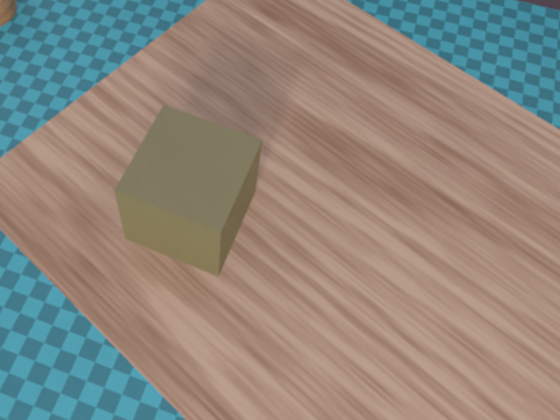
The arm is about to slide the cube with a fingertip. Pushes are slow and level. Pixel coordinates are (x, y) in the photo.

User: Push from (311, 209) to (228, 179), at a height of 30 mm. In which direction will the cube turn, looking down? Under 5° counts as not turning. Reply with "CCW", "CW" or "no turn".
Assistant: CCW
